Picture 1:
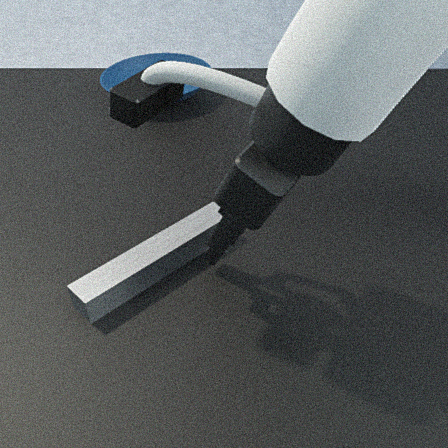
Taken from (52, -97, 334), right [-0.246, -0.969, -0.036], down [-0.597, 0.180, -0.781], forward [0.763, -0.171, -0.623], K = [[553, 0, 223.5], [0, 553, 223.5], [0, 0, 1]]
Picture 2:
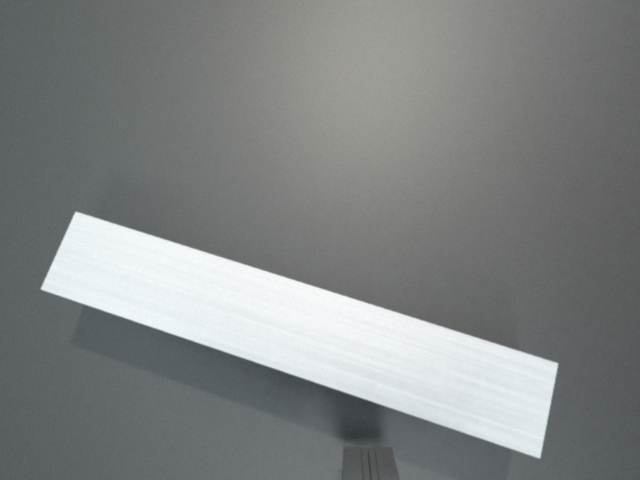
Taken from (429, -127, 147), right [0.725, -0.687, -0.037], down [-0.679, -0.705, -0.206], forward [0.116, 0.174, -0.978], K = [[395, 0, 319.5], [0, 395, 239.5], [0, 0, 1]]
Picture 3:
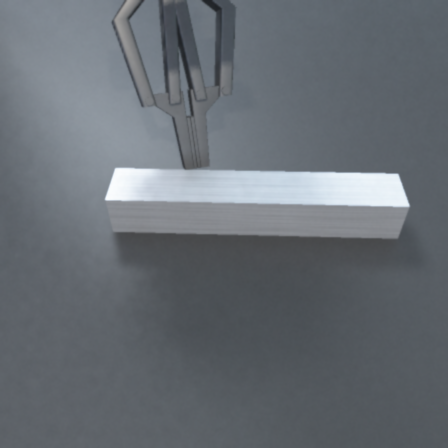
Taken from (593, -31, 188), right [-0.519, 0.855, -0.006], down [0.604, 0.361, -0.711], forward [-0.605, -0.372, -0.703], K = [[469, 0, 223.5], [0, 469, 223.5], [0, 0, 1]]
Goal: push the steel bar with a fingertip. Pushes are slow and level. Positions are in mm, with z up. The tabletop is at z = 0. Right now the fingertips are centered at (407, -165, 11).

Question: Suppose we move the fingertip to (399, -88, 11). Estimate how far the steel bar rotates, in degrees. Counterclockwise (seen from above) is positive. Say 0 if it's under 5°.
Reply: -8

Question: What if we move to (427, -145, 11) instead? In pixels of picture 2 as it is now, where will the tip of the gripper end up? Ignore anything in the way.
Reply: (368, 367)

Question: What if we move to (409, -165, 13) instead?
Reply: (373, 458)
